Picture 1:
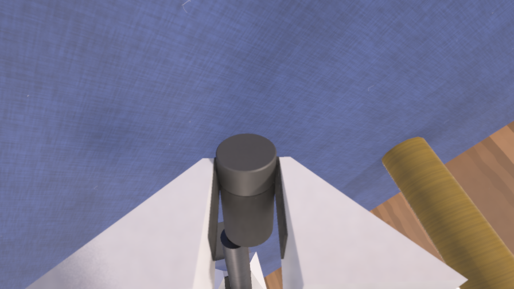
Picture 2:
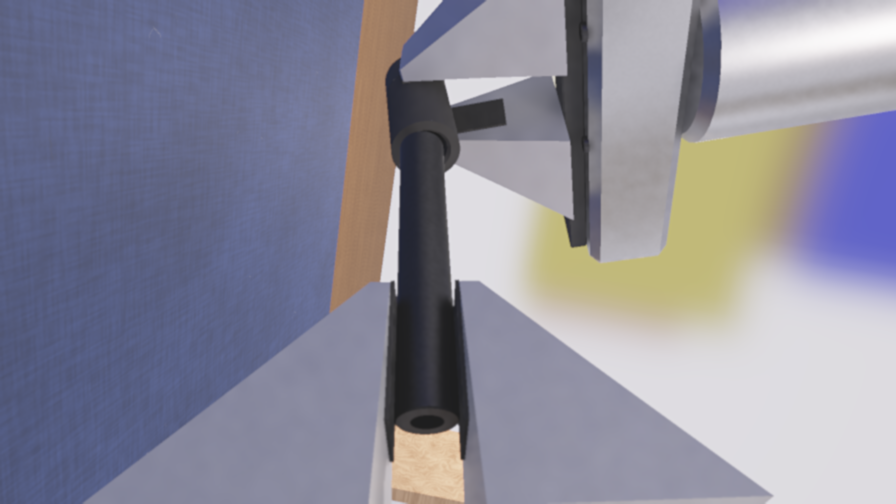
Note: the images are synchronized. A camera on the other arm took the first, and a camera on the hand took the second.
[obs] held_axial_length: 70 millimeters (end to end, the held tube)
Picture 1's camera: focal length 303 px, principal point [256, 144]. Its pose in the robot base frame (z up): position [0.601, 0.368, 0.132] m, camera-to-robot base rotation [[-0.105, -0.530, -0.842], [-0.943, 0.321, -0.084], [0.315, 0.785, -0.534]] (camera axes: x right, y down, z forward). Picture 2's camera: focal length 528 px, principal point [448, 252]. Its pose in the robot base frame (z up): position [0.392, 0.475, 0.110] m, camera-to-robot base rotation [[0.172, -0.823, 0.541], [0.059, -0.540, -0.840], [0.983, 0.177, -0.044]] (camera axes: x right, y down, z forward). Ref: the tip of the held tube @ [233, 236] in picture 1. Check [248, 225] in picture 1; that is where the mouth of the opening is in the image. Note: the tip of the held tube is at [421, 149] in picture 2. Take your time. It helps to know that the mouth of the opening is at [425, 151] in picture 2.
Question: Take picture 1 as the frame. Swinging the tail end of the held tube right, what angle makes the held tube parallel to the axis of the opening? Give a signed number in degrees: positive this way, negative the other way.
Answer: -2
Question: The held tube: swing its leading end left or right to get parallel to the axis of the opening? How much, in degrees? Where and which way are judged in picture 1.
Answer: 2° right
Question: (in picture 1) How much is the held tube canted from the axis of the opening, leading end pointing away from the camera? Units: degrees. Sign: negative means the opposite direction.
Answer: -5
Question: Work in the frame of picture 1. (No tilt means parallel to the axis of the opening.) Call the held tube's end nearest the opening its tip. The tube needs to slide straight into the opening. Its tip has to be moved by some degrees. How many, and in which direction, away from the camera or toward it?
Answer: 5 degrees, away from the camera.
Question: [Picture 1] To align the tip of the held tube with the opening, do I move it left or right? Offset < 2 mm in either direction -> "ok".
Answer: right
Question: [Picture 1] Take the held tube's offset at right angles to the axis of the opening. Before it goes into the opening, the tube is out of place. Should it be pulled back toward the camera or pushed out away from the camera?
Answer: Pulled back
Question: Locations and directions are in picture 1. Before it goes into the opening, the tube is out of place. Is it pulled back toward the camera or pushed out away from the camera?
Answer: Pushed out
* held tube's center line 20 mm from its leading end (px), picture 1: [237, 259]
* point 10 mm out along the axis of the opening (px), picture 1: [249, 240]
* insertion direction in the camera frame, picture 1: [0.00, -0.78, -0.63]
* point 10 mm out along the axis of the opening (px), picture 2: [429, 174]
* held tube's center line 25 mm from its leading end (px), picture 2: [423, 221]
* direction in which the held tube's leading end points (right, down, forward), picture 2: [-0.05, -0.75, 0.66]
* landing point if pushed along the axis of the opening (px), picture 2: [419, 133]
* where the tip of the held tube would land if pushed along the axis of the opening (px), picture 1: [232, 225]
